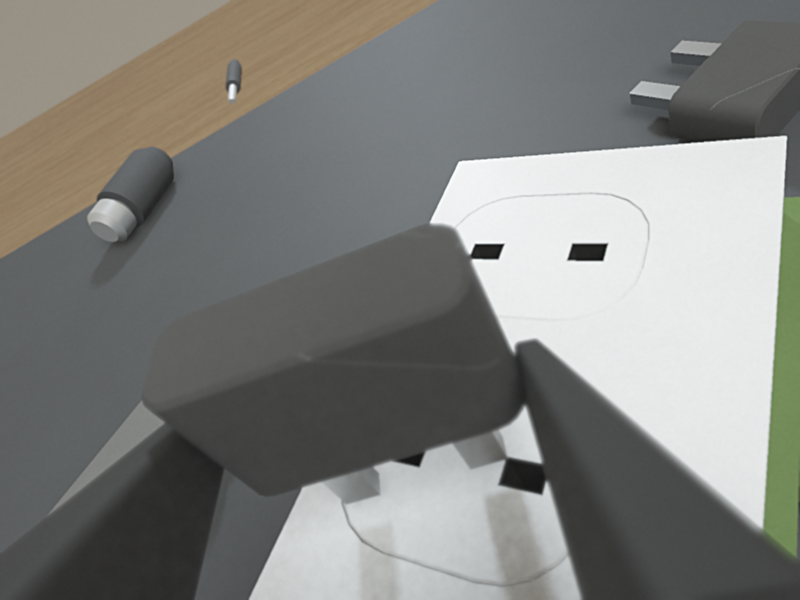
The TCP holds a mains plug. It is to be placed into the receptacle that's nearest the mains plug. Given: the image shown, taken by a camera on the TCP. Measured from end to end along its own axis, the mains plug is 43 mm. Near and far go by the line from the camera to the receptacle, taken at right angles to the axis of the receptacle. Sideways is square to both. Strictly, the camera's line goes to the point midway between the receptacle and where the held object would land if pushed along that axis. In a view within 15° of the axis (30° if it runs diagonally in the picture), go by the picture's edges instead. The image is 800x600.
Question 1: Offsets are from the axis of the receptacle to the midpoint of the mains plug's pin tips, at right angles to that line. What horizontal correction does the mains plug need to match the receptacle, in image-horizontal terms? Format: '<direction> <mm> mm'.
right 6.1 mm
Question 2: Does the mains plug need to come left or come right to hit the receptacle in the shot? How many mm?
Right, 6.1 mm
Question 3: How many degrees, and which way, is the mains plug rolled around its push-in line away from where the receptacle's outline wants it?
29° counterclockwise.
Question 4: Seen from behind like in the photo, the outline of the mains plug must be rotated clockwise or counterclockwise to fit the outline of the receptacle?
clockwise
